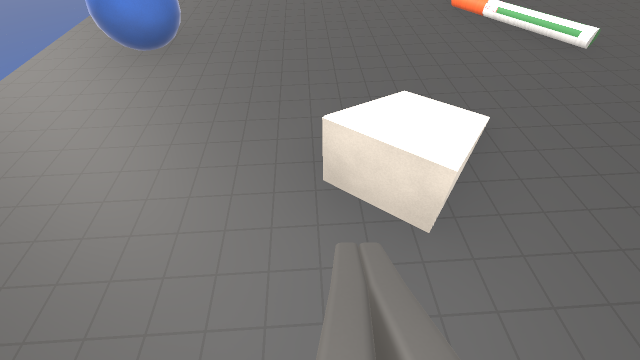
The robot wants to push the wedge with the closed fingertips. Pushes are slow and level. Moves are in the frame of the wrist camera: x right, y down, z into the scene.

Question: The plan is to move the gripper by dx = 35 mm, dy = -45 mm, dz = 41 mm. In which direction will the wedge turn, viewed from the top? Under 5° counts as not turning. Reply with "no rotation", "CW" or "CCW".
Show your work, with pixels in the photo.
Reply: The push goes from (357, 277) to (423, 147).
In the photo, it goes mostly up.
The center of mass is at (407, 143). Projected to the push's height, it's at (412, 127).
The push's line passes right of the center of mass.
Pushing up, right of the center of mass, turns it counterclockwise.
Answer: CCW

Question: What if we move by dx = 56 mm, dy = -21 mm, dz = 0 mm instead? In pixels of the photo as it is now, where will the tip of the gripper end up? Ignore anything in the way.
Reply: (535, 209)
